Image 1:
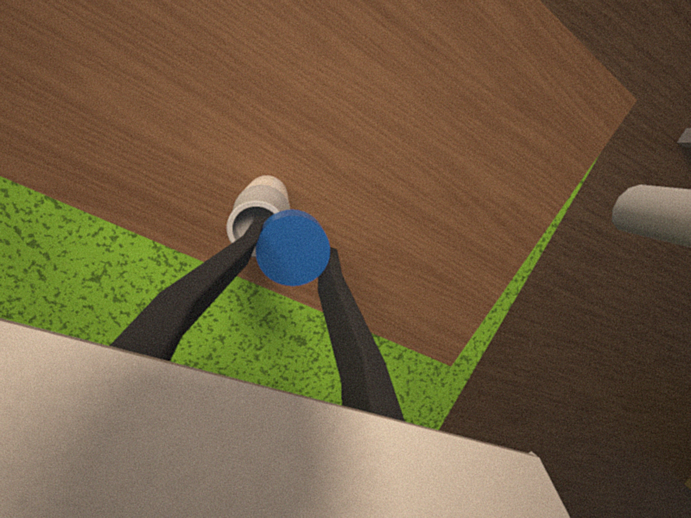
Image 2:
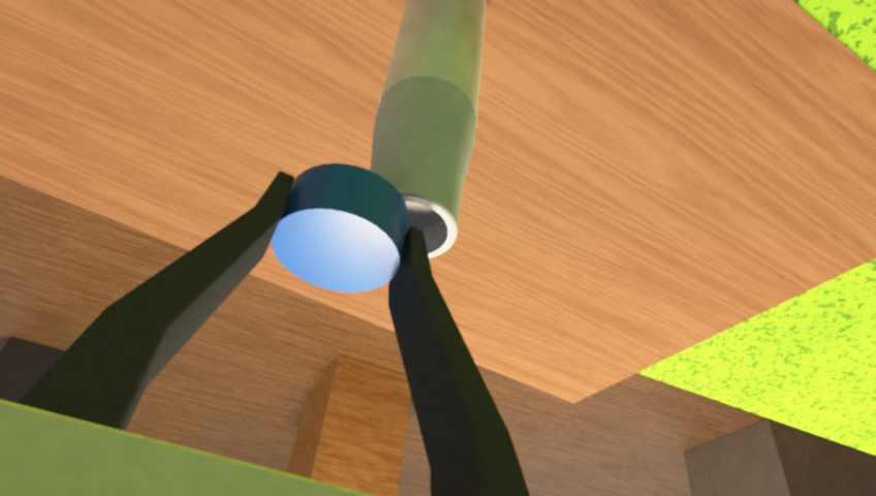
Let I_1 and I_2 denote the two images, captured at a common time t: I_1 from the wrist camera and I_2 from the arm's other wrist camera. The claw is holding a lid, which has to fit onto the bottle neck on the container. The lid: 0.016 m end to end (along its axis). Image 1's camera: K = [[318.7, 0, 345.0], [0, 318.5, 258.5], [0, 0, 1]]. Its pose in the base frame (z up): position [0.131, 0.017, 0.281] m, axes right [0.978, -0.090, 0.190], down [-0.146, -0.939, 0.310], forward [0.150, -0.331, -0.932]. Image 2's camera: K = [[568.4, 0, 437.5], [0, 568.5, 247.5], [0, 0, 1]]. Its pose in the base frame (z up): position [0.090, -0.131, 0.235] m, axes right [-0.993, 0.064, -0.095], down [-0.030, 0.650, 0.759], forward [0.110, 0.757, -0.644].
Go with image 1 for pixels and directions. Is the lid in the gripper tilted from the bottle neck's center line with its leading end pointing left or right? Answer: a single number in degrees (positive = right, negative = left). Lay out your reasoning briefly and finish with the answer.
Leading end at [292, 242]
10 mm back along its center line: [293, 248]
If it were straight, that would be at [293, 248]
The difference has a component of 0.1 px right
At about 2.24 px/mm, that's 0.1 / 2.24 = 0.0 mm
Its rear end leans asin(0.0 / 10) = 0° that way
Answer: 0
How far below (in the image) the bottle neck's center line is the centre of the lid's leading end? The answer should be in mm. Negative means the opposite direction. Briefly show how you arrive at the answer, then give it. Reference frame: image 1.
Leading end at [292, 242], bottle neck at [257, 230]
Gap along the axis ≈ 0.2 mm
Pushed straight on, it lands at [292, 242]
Its miss has a component of 13.8 px down in the image
Scale that way ≈ 2.06 px/mm
Offset = 13.8 / 2.06 = 6.7 mm
Answer: +6.7
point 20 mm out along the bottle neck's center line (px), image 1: [253, 241]
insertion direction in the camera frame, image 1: [-0.19, -0.31, 0.93]
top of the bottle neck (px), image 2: [407, 229]
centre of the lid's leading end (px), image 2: [348, 208]
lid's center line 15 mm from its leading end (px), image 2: [336, 251]
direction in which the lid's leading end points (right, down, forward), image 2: [0.10, -0.76, 0.65]
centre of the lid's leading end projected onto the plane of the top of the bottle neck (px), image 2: [348, 207]
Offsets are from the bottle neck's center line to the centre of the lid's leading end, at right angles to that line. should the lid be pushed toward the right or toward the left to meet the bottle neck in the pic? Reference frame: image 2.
toward the right
